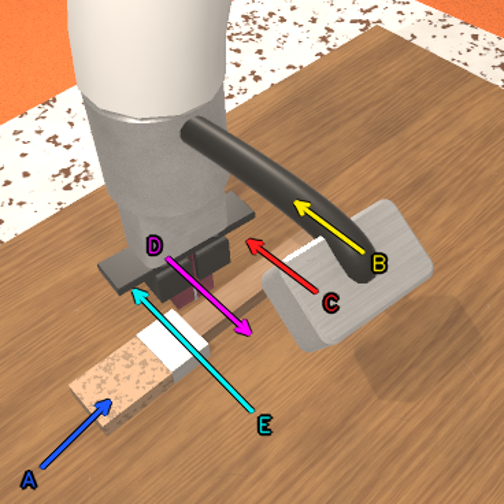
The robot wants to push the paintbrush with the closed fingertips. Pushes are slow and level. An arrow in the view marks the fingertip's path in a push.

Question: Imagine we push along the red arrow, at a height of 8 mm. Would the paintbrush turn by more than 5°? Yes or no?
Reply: Yes

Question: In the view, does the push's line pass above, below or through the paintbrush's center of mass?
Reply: Above it

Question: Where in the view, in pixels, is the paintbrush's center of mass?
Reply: [205, 321]
